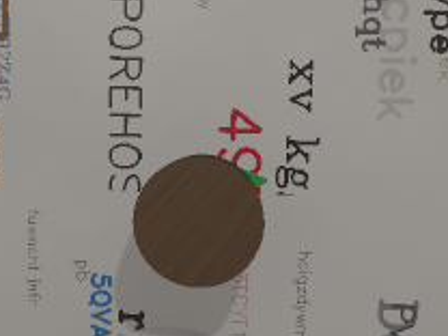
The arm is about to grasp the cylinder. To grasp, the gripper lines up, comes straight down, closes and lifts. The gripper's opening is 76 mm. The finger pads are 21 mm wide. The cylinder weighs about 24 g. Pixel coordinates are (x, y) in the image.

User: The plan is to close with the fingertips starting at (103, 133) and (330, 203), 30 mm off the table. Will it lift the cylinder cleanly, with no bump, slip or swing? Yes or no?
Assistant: No
